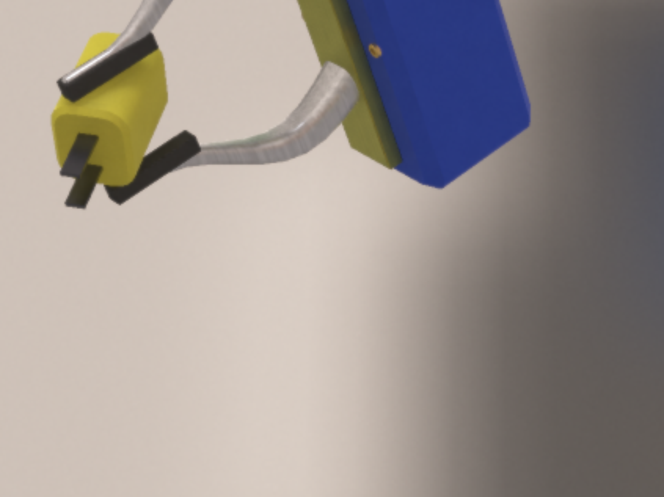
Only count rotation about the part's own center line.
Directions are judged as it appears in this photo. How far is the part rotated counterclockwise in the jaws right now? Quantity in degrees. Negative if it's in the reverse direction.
-17

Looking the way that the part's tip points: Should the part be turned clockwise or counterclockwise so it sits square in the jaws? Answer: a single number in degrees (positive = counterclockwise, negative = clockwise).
-17

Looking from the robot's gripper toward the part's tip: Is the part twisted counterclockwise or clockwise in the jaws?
Counterclockwise

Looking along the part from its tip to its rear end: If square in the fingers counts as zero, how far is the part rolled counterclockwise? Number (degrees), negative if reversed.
-17
